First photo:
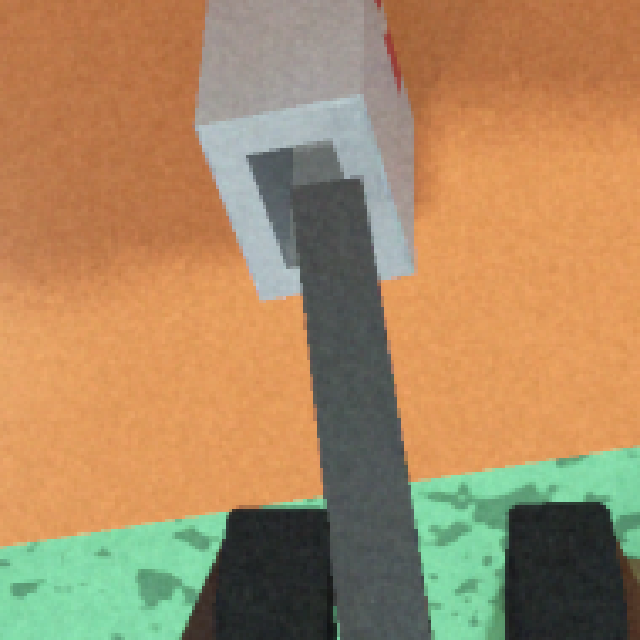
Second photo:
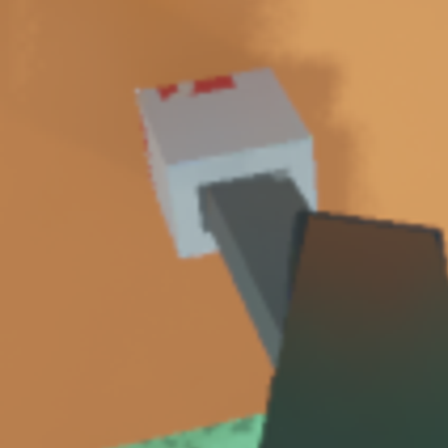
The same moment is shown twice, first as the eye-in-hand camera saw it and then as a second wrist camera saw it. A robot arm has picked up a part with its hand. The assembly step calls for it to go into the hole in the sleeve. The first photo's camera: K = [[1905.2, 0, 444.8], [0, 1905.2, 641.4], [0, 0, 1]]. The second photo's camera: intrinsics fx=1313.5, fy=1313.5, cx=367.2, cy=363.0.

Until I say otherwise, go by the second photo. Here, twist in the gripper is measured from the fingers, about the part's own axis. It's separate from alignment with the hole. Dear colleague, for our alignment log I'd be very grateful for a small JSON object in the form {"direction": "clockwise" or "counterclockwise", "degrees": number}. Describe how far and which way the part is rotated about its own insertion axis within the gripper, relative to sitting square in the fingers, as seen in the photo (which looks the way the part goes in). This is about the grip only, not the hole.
{"direction": "counterclockwise", "degrees": 6.0}

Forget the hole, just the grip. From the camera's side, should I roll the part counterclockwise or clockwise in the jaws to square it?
clockwise

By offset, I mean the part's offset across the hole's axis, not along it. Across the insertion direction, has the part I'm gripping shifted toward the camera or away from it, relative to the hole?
It has shifted toward the camera.
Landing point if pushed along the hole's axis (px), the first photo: (337, 197)
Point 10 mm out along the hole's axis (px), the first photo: (305, 284)
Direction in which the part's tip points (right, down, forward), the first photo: [-0.12, -0.76, 0.64]
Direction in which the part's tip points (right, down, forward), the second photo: [-0.29, -0.50, 0.82]
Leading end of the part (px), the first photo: (335, 235)
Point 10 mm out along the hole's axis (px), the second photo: (264, 239)
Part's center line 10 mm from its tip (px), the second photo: (268, 235)

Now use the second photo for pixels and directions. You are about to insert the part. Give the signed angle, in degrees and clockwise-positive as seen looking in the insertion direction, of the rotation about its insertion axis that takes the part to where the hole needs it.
-6.2°

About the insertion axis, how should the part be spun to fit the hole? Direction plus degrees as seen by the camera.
CCW 6.2°
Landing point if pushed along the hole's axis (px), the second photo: (241, 184)
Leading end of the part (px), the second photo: (250, 202)
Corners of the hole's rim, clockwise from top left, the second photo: (195, 185), (289, 167), (293, 215), (202, 233)

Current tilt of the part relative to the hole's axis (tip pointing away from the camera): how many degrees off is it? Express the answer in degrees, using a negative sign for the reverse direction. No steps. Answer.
6.1

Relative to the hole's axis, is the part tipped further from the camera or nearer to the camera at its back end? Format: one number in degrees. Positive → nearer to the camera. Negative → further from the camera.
6.1
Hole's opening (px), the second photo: (245, 200)
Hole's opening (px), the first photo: (308, 206)
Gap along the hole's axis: 5.0 mm

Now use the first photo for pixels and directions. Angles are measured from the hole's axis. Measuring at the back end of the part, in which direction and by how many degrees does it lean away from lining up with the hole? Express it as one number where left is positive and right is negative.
-5.8°

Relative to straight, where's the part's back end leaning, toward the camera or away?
It's leaning toward the camera.
